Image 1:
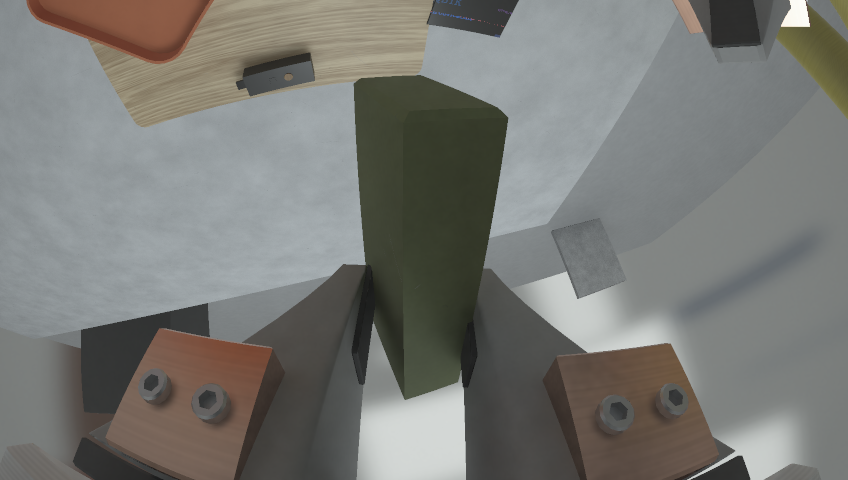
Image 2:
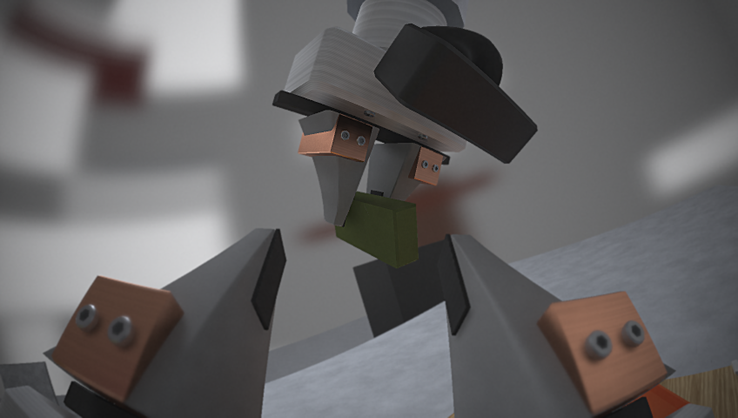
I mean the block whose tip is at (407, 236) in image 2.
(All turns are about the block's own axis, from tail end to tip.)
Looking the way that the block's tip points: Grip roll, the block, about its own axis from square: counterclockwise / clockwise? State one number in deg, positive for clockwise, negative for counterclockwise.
22

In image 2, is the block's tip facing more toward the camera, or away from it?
Toward

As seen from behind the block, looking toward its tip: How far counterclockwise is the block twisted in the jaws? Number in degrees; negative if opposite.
-22
